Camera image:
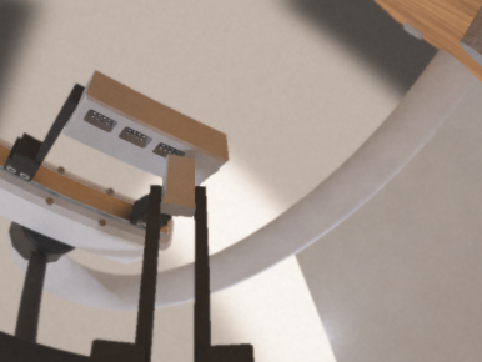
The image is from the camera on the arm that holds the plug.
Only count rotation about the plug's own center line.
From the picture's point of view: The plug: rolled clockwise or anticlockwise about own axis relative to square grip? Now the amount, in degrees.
16 degrees clockwise

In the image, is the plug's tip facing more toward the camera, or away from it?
Away

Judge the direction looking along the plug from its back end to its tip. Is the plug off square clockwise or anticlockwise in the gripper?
Clockwise

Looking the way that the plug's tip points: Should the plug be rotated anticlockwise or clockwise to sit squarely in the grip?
Anticlockwise
